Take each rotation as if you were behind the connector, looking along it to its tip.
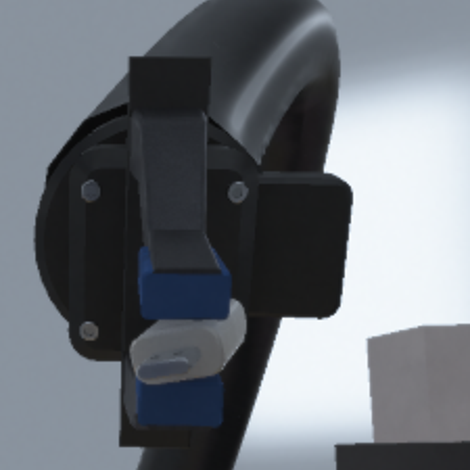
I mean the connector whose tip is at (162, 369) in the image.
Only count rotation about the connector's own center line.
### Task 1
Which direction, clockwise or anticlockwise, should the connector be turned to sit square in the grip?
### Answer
anticlockwise
